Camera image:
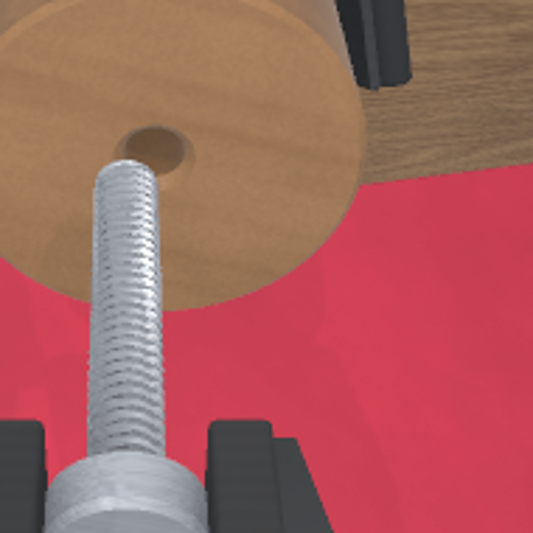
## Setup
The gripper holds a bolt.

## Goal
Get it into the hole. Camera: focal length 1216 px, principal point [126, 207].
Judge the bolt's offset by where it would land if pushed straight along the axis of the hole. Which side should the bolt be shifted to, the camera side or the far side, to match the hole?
The far side, 5.1 mm.
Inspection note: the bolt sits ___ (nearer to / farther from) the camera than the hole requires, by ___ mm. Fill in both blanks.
Nearer to, 5.1 mm
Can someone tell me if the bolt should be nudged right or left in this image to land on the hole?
It should be nudged right.
